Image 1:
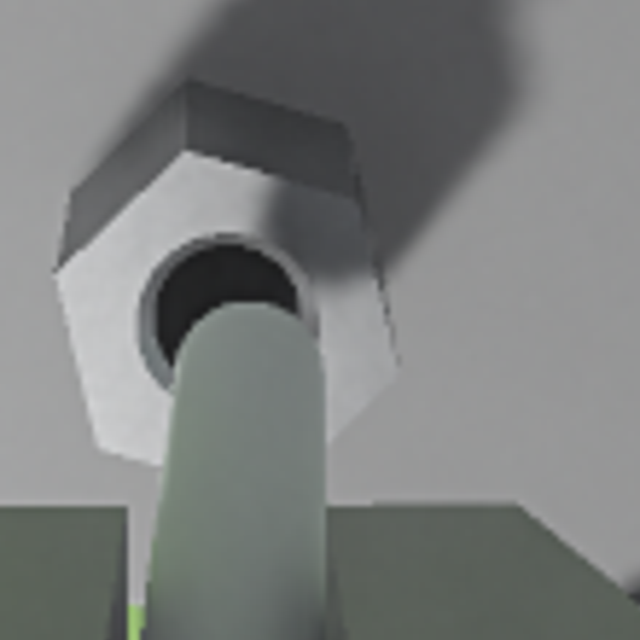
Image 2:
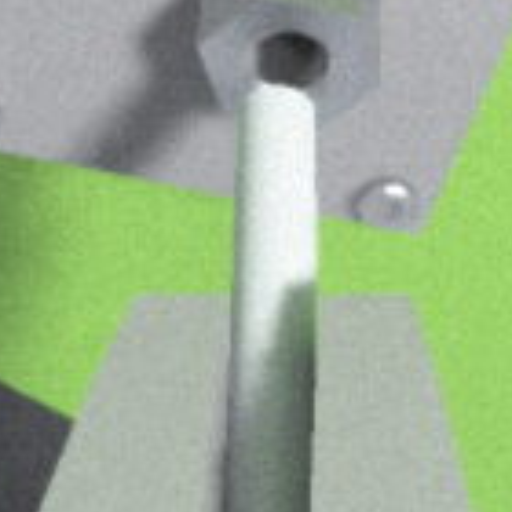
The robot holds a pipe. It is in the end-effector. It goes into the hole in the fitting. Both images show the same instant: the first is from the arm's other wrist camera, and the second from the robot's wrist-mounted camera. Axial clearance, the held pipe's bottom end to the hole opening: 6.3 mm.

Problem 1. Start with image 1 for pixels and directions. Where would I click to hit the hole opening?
x=227, y=324
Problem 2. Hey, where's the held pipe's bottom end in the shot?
x=249, y=376
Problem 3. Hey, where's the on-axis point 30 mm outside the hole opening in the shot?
x=228, y=625
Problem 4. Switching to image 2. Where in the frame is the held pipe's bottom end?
x=275, y=114
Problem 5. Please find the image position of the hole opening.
x=289, y=67
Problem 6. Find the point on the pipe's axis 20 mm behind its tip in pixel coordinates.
x=273, y=286
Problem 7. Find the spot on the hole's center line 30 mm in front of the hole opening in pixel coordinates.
x=276, y=319
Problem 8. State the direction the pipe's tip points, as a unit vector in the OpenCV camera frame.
[-0.03, -0.70, 0.71]
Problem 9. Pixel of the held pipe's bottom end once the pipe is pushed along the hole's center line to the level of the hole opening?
x=278, y=66
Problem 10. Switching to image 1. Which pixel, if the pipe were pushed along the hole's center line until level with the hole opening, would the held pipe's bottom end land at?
x=248, y=325
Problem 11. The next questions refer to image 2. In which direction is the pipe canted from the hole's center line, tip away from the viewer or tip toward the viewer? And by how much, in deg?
Toward, 1°
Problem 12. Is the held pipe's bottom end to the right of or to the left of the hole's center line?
Left
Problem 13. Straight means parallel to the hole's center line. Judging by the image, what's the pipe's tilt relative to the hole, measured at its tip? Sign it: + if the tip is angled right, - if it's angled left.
-2°
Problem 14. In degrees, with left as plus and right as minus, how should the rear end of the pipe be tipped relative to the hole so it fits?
+2°
